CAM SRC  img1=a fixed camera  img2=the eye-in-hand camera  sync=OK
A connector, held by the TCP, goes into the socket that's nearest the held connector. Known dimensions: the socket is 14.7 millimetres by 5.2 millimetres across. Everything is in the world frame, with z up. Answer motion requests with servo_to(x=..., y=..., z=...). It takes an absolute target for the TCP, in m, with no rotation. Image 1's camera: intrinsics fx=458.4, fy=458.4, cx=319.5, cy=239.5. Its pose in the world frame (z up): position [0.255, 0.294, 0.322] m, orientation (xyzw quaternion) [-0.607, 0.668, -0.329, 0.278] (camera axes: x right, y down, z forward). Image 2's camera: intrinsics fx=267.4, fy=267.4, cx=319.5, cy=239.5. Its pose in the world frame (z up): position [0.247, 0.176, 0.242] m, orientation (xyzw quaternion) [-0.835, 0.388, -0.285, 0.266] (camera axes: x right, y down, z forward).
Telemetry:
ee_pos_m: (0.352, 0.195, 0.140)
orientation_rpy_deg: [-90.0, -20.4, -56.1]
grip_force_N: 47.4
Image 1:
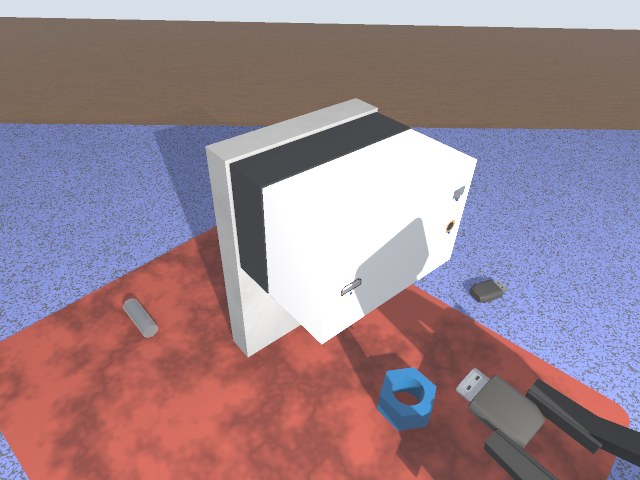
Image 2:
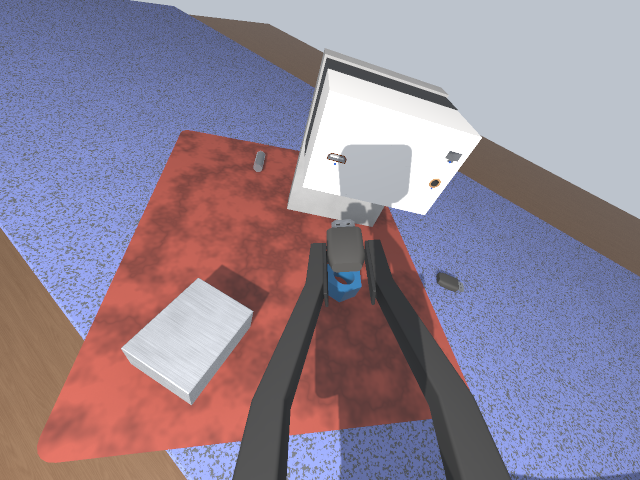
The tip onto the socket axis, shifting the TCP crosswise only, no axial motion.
servo_to(x=0.352, y=0.195, z=0.140)
